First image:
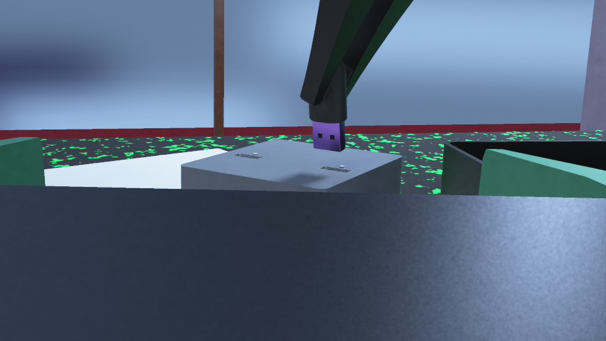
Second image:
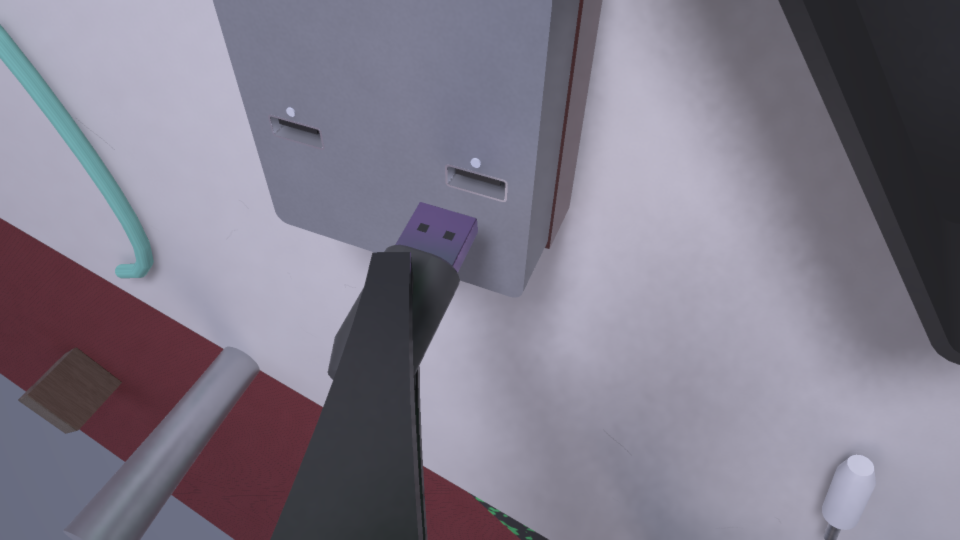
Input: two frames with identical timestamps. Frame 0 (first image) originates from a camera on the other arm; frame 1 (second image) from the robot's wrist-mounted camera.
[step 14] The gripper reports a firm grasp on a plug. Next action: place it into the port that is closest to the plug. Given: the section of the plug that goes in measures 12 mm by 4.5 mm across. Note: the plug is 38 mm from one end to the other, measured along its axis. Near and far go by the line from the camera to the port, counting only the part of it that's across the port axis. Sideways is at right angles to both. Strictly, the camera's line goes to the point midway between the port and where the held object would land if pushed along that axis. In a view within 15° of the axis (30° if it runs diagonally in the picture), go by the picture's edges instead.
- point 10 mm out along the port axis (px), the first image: [336, 144]
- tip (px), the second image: [449, 216]
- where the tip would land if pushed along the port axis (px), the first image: [328, 169]
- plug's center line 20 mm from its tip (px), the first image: [327, 98]
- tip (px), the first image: [329, 148]
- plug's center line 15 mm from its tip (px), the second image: [416, 277]
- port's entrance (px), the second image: [475, 183]
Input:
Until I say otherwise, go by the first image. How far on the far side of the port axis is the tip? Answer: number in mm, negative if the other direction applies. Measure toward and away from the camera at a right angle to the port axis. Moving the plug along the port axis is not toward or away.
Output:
-1
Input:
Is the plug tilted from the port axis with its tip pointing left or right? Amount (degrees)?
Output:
right, 4°
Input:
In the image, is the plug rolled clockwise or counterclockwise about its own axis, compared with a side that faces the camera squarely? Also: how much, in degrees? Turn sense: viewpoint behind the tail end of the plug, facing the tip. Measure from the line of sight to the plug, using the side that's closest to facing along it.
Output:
clockwise, 29°
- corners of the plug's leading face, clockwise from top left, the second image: [419, 200], [477, 217], [478, 231], [422, 215]
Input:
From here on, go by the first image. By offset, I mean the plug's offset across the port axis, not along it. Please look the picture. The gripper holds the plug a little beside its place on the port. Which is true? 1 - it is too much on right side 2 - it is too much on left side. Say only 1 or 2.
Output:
2
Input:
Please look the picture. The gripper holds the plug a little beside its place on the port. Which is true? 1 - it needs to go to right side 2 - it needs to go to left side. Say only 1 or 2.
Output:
1
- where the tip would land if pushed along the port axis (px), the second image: [466, 189]
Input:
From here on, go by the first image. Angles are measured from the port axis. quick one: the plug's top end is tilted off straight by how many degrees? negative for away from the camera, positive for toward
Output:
+8°
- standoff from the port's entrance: 8 mm
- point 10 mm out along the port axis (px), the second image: [455, 215]
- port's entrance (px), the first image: [336, 169]
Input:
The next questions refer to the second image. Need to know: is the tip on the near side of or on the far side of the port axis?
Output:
far side
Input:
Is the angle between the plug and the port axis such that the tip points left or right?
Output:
left
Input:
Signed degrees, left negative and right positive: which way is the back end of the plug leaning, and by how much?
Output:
+4°
